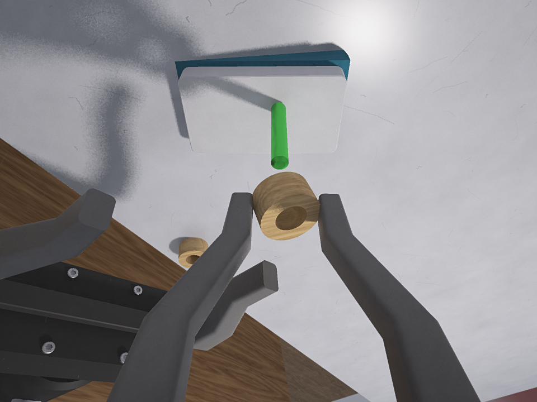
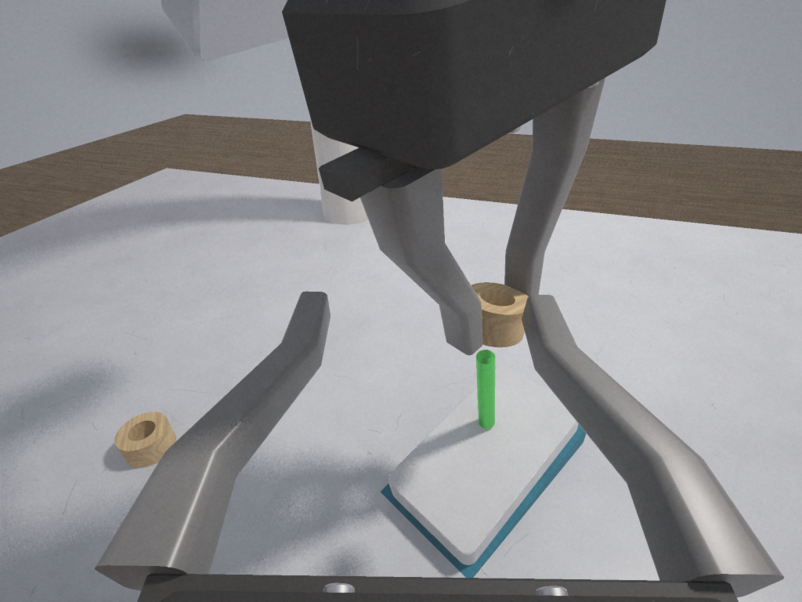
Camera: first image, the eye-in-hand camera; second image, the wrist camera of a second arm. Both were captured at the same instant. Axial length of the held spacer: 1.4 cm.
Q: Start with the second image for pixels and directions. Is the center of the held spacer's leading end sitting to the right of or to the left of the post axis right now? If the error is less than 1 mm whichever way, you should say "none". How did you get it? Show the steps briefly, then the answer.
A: Leading end at (490, 329), post at (485, 354)
Gap along the axis ≈ 17.2 mm
Pushed straight on, it lands at (490, 357)
Its miss has a component of 5.3 px to the right
Scale that way ≈ 2.38 px/mm
Offset = 5.3 / 2.38 = 2.2 mm
=> Right
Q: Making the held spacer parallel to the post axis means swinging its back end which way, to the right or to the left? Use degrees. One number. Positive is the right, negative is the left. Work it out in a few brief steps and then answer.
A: Leading end at (490, 329)
10 mm back along its center line: (495, 307)
If it were straight, that would be at (490, 310)
The difference has a component of 4.7 px to the right
At about 2.64 px/mm, that's 4.7 / 2.64 = 1.8 mm
Its back end leans asin(1.8 / 10) = 10° that way, so its leading end points to the left
=> -10
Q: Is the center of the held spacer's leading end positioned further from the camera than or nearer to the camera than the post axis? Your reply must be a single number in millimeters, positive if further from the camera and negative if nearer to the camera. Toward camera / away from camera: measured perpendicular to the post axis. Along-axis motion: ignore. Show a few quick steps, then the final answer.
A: The second image: leading end at (490, 329), post at (485, 354)
The first image: leading end at (279, 195), post at (279, 164)
Let g be the gap along the axis, d the offset away from the second image's camera, and s the offset to the right in the second image
s ≈ 2.2 mm
In the second image it looks 9.9 mm out along the axis: 0.66 g + 0.75 d - 0.01 s = 9.9
In the first image it looks 12.9 mm out along the axis: 0.62 g - 0.46 d + 0.64 s = 12.9
Solving: g = 17.2 mm, d = -1.9 mm
=> -1.9
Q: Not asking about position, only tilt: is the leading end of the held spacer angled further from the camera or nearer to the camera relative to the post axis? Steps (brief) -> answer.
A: Leading end at (490, 329)
10 mm back along its center line: (495, 307)
If it were straight, that would be at (490, 310)
The difference has a component of 4.2 px further from the camera
At about 1.77 px/mm, that's 4.2 / 1.77 = 2.4 mm
Its back end leans asin(2.4 / 10) = 14° that way, so its leading end points nearer to the camera
=> Nearer
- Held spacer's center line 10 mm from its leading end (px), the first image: (287, 211)
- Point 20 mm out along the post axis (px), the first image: (280, 194)
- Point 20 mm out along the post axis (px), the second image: (485, 320)
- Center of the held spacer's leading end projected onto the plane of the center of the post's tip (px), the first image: (279, 169)
